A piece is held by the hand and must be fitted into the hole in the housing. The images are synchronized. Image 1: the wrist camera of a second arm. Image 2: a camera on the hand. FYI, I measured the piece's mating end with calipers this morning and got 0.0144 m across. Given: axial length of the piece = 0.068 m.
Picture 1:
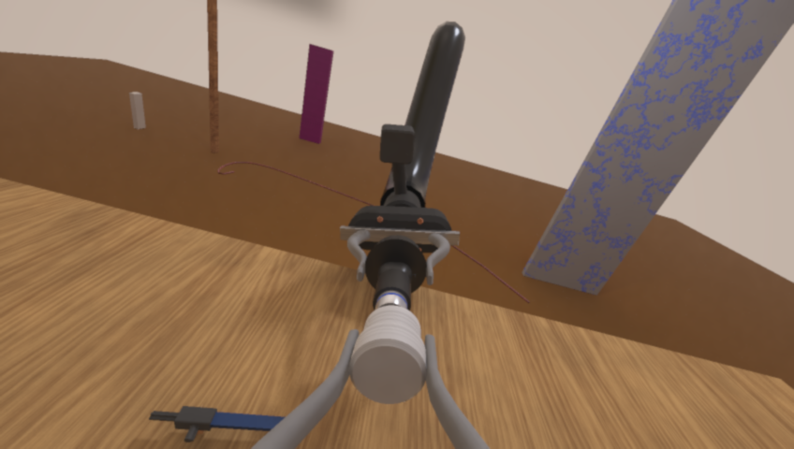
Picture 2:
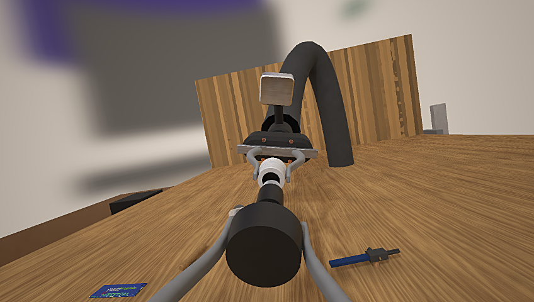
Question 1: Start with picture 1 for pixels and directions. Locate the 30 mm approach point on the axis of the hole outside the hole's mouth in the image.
(396, 294)

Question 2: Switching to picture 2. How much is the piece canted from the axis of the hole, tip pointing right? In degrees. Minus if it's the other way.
-1.1

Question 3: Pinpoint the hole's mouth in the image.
(270, 180)

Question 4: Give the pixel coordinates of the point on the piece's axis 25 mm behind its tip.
(269, 205)

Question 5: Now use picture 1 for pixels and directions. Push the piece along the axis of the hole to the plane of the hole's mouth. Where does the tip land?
(388, 332)

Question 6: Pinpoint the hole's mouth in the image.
(392, 330)

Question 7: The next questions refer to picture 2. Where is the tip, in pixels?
(271, 188)

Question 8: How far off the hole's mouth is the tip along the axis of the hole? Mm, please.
11.2 mm

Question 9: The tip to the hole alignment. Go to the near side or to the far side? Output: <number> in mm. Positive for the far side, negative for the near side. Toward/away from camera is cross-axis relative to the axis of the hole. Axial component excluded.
-0.9

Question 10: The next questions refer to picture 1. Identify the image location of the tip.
(390, 317)

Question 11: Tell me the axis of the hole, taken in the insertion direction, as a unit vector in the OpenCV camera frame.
[-0.06, 0.25, -0.97]

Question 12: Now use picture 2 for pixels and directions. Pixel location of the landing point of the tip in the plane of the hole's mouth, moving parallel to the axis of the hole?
(272, 182)

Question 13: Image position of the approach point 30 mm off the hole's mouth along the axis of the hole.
(267, 198)

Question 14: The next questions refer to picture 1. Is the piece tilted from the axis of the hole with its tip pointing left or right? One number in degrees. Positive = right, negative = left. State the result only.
1.1

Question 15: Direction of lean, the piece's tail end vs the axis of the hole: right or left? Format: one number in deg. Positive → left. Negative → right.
1.1
